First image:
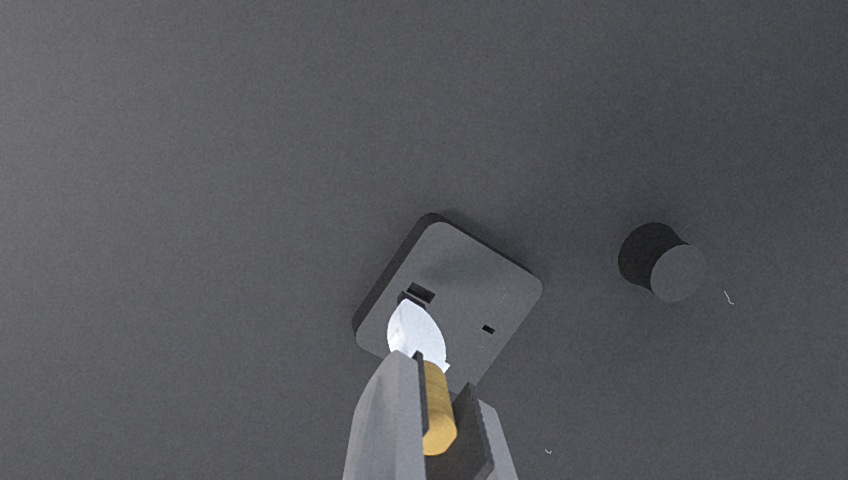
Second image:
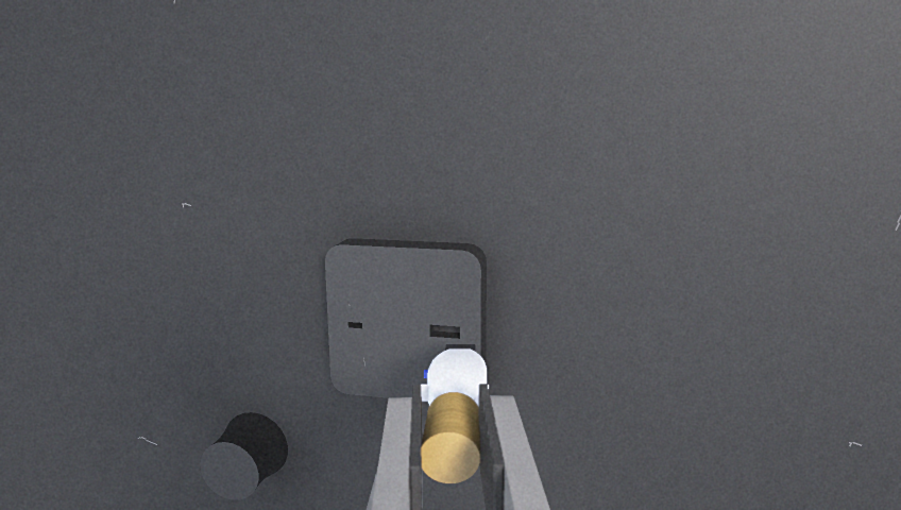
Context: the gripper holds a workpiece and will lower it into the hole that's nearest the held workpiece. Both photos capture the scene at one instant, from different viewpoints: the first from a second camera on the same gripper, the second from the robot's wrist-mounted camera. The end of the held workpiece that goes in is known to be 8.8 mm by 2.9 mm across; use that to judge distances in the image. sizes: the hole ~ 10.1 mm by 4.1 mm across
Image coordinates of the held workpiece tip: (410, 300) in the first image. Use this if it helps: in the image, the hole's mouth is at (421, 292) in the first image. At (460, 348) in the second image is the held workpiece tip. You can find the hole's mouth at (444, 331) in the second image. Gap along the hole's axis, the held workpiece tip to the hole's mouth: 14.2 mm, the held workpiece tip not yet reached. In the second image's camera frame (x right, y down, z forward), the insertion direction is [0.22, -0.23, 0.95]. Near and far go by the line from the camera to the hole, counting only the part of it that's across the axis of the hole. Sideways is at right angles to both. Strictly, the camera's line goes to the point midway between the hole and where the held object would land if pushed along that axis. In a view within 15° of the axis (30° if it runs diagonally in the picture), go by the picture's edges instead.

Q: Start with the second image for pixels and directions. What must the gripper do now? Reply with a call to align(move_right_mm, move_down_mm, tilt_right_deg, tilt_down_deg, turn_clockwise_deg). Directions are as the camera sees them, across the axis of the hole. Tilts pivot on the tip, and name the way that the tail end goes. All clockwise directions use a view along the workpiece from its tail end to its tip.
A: align(-8.3, 0.3, -10, 4, 0)
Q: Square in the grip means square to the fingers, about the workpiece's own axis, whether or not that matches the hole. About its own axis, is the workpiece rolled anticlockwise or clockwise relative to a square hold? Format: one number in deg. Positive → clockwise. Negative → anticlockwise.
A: 0
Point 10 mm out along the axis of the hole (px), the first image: (428, 305)
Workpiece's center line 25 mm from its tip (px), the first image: (415, 335)
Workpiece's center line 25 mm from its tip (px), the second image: (457, 377)
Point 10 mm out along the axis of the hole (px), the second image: (437, 342)
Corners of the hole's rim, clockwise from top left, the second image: (429, 324), (459, 326), (459, 338), (429, 336)
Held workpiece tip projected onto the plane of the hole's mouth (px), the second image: (469, 332)
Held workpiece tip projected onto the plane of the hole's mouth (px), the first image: (401, 282)
